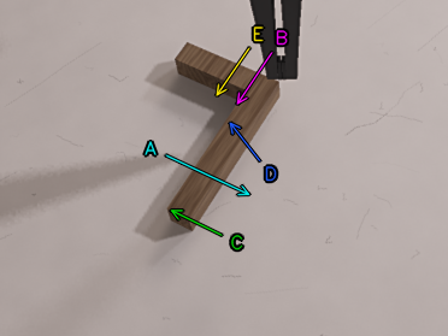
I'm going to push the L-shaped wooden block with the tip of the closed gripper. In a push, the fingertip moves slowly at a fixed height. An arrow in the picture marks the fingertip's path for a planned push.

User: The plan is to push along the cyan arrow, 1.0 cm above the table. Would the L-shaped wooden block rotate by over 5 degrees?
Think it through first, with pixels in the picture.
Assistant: The push goes from (166, 155) to (248, 194).
In the picture, it goes mostly right.
The center of mass is at (223, 123).
The push's line passes below the center of mass.
Pushing right, below the center of mass, turns it counterclockwise.
Answer: Yes
